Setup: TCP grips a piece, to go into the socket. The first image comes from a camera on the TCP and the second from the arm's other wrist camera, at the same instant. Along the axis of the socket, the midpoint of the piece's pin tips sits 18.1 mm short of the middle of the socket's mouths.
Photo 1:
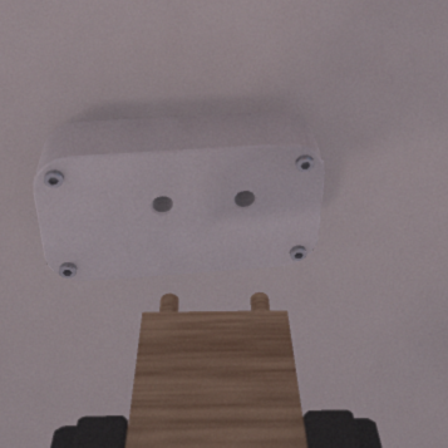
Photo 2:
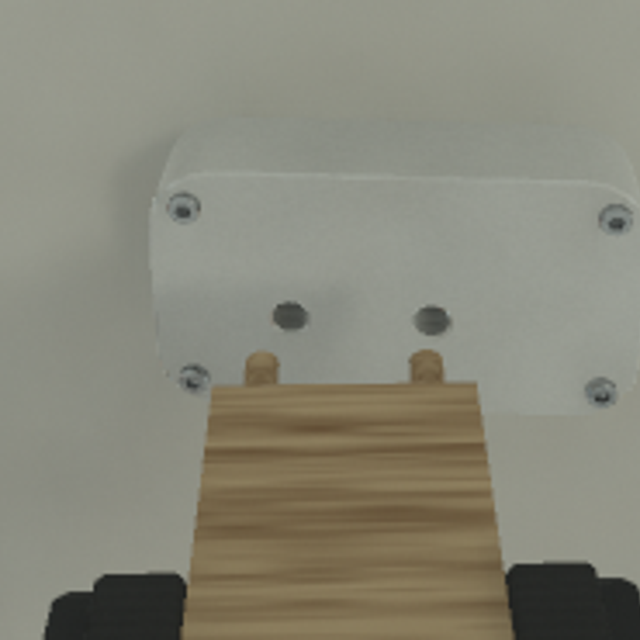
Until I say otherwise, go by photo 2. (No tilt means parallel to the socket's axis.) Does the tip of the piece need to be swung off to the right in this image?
Yes.
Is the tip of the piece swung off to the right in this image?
No.
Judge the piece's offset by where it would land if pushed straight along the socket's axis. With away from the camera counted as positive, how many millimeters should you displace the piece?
10.9 mm
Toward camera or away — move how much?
10.9 mm away from the camera.
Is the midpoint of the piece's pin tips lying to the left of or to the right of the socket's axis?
left
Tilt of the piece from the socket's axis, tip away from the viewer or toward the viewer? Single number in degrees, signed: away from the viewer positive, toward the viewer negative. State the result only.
-3
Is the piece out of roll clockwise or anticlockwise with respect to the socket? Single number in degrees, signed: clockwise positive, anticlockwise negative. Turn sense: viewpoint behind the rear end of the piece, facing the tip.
1
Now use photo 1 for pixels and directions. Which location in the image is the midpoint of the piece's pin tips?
(214, 297)
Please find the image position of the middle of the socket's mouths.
(204, 203)
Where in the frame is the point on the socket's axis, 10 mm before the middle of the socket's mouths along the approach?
(206, 234)
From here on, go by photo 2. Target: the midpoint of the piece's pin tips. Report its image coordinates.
(344, 358)
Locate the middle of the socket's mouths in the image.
(360, 321)
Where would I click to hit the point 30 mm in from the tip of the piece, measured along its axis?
(346, 613)
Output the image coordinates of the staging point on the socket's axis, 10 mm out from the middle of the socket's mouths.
(357, 377)
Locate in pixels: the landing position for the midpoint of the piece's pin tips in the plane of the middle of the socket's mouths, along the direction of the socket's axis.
(351, 257)
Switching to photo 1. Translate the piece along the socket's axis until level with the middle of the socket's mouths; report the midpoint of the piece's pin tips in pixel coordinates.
(209, 235)
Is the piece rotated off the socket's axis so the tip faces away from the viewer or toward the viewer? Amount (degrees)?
away, 4°
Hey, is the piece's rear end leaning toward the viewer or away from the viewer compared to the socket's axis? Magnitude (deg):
toward, 4°
